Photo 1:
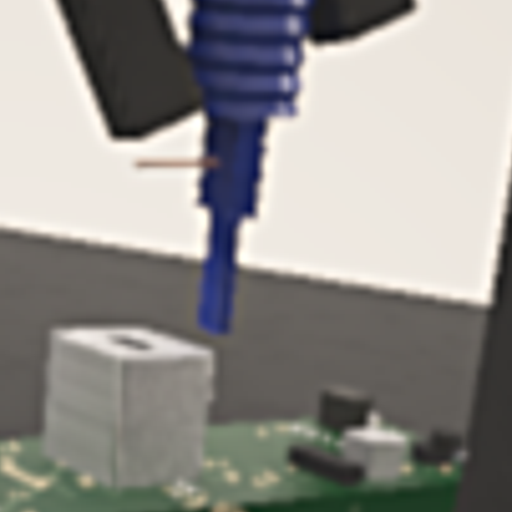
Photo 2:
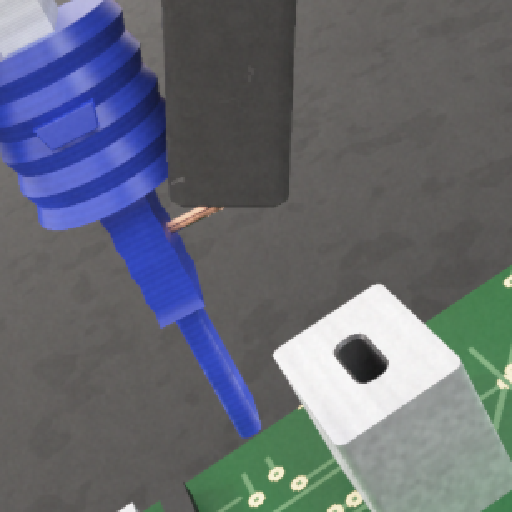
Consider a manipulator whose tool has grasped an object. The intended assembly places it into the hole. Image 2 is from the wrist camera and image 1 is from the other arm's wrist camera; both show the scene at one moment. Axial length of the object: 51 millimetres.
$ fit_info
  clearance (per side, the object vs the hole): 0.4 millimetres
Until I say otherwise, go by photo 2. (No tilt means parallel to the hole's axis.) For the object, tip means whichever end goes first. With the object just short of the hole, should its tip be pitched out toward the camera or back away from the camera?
Back away from the camera

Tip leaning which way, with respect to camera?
Toward the camera.

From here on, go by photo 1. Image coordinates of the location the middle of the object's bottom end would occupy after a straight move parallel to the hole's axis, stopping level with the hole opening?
x=211, y=339

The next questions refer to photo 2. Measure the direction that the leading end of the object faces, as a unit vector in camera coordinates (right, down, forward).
[0.43, 0.84, 0.32]

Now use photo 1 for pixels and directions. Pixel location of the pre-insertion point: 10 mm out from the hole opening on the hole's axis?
x=139, y=253

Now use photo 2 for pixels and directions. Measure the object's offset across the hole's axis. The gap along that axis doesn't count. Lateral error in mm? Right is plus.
-11.2 mm

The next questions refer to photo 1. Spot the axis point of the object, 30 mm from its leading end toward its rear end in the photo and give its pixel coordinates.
x=242, y=60

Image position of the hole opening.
x=131, y=342

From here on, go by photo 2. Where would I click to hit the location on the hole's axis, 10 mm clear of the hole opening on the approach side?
x=313, y=272

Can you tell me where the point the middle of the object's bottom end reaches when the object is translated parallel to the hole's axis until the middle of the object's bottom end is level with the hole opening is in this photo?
x=253, y=427

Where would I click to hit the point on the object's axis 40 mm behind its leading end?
x=18, y=6

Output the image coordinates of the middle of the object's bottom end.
x=247, y=417

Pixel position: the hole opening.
x=360, y=357

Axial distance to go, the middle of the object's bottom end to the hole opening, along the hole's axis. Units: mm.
1.2 mm

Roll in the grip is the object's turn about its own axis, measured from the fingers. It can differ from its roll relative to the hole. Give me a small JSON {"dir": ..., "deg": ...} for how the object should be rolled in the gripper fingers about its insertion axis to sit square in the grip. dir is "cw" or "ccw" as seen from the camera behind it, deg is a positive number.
{"dir": "cw", "deg": 9}

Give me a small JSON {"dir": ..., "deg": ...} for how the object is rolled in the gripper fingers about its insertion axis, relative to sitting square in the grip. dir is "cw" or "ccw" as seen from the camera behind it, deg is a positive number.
{"dir": "ccw", "deg": 9}

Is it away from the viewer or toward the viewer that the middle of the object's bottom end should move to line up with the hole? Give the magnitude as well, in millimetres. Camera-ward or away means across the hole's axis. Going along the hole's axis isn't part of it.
away, 0.4 mm

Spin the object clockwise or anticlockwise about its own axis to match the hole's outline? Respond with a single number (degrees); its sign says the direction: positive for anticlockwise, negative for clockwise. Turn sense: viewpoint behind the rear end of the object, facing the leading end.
8

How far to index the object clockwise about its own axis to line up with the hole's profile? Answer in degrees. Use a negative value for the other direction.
-8

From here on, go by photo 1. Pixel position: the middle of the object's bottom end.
x=213, y=329

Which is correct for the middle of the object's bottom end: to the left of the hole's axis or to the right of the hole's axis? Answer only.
right

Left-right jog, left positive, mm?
9.2 mm

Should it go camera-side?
Yes.

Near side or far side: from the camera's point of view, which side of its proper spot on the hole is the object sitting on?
Far side
